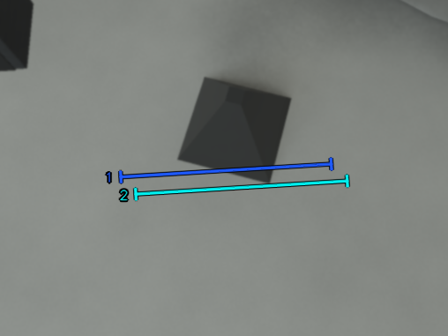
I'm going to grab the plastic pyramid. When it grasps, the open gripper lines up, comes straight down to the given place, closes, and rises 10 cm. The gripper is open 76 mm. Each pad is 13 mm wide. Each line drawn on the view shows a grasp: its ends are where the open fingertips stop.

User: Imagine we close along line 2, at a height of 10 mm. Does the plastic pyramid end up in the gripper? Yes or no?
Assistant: No
